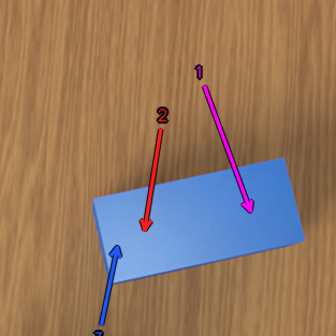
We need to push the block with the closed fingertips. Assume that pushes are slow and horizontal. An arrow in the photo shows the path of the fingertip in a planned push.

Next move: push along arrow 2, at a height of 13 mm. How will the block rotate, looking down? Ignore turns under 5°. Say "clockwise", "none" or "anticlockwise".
anticlockwise
